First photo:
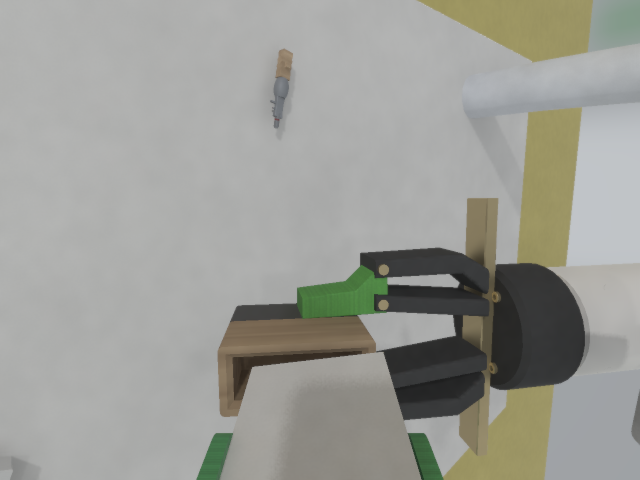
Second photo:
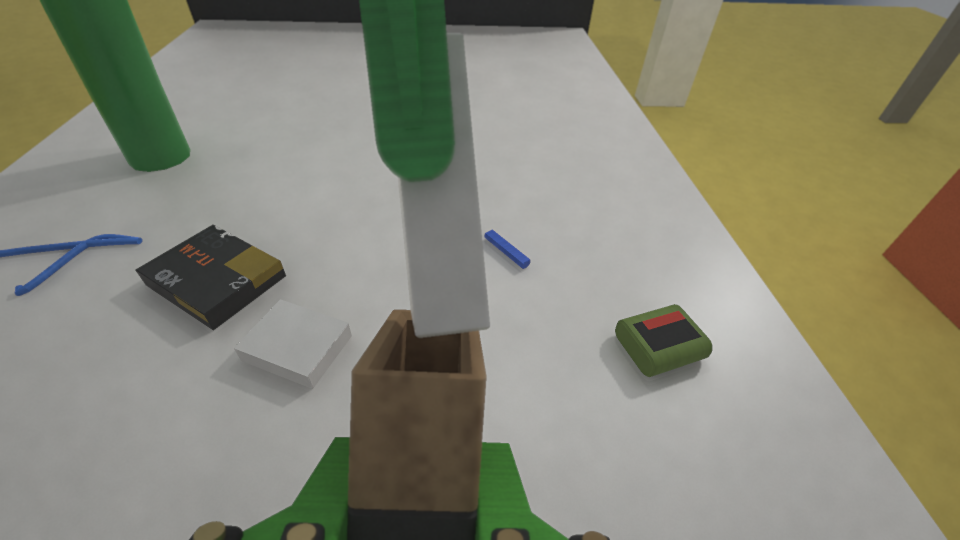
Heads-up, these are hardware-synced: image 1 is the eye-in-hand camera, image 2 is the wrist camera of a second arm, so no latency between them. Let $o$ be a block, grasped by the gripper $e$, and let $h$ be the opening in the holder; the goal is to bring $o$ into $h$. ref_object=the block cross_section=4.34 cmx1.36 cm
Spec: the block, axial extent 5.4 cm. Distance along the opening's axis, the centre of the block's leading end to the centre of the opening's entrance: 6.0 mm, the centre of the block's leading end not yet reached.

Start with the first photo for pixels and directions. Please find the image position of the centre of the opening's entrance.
(298, 378)

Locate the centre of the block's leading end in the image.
(320, 376)

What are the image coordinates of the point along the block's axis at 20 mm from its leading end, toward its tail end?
(320, 419)

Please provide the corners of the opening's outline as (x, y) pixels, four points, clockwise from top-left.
(231, 359), (363, 353), (362, 395), (233, 403)

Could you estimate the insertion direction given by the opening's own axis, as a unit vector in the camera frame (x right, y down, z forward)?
[-0.10, -0.11, 0.99]

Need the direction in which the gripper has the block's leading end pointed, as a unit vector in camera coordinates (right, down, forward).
[0.00, -0.26, 0.97]

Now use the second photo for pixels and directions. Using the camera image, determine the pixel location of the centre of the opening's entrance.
(429, 335)

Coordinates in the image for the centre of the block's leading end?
(442, 319)

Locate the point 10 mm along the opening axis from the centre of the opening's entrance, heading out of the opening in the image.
(431, 295)

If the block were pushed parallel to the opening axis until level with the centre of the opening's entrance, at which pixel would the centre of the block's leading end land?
(441, 344)

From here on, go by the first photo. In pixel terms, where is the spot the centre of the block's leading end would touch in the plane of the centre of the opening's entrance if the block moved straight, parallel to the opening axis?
(318, 368)

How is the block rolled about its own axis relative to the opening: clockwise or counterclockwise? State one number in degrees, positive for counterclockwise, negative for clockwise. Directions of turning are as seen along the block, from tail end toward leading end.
8

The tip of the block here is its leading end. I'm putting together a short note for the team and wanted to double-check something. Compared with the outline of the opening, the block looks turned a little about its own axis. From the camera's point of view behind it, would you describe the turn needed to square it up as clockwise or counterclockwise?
Clockwise

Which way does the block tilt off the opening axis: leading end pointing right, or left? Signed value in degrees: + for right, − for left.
7

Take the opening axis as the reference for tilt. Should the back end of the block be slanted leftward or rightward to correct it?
It should be slanted rightward.

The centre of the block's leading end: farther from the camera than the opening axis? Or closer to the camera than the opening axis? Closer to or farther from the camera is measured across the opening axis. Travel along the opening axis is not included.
Closer

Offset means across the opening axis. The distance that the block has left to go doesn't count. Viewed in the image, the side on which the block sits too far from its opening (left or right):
Right

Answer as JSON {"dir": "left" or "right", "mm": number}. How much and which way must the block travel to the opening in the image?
{"dir": "left", "mm": 7.2}

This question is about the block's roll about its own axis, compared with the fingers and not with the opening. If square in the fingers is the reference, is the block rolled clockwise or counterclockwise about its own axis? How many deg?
8° counterclockwise

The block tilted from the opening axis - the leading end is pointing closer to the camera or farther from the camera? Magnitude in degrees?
8° closer

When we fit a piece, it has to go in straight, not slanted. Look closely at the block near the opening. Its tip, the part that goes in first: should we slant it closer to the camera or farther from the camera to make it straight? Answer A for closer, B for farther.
B

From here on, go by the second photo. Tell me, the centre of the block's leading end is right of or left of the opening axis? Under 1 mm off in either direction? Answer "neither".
Right

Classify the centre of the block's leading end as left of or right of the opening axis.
Right

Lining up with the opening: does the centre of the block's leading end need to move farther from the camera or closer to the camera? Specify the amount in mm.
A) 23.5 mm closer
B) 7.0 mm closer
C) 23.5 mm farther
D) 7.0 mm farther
D
